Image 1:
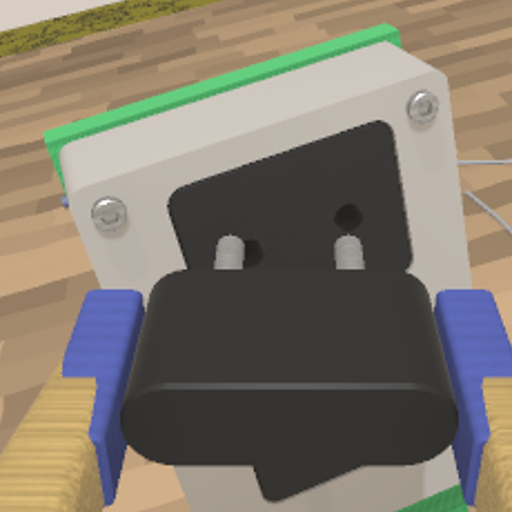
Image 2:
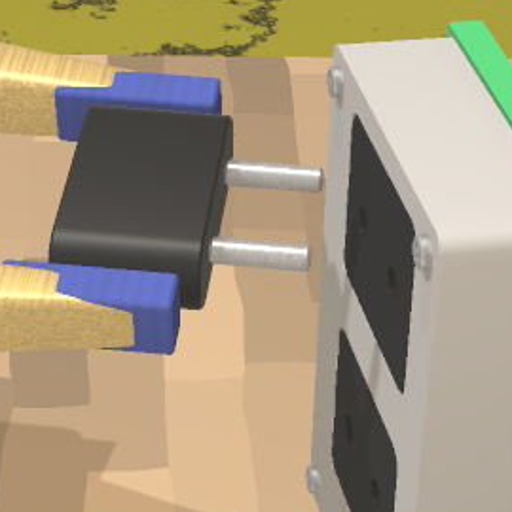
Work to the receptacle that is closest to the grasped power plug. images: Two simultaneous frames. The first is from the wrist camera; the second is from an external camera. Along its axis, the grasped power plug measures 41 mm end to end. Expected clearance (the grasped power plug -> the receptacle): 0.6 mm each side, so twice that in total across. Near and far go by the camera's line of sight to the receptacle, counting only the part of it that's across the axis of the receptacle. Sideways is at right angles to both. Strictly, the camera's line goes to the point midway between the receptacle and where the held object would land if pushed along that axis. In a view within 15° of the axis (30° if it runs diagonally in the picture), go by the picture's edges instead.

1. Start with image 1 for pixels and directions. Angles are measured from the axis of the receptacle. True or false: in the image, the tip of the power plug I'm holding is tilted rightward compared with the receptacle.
True
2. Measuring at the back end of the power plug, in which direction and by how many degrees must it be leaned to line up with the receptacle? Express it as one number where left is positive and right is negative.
-18°
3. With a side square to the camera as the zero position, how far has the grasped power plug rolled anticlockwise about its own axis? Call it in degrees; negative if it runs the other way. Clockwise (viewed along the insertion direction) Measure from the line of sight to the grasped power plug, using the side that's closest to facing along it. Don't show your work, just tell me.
0
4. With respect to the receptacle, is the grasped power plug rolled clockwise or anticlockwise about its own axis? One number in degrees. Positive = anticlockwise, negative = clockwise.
-12
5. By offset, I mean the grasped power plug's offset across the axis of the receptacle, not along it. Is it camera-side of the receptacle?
Yes.
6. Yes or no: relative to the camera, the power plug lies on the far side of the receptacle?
No
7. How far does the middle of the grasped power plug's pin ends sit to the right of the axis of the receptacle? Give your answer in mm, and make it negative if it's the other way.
-2
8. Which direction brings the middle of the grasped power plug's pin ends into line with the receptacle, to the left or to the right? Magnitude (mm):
Right, 2 mm
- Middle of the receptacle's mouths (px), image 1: (299, 235)
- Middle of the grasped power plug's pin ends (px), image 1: (289, 245)
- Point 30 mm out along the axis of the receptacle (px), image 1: (366, 326)
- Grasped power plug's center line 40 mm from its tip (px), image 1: (289, 423)
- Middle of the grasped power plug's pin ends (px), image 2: (316, 218)
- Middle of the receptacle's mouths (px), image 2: (377, 251)
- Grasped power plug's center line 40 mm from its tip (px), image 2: (76, 198)
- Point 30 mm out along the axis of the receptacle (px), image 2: (198, 267)
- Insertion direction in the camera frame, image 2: [0.98, -0.09, 0.20]
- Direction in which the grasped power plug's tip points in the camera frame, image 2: [0.99, 0.08, -0.07]
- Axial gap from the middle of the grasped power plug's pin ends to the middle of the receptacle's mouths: 10 mm
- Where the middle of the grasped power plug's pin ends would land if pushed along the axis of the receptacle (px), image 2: (372, 214)
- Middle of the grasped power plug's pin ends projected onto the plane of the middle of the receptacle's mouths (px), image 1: (272, 220)
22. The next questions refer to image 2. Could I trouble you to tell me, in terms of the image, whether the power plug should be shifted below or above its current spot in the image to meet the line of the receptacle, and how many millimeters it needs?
Below, 6 mm
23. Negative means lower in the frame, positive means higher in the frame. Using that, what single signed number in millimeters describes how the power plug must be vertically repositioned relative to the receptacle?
-6 mm
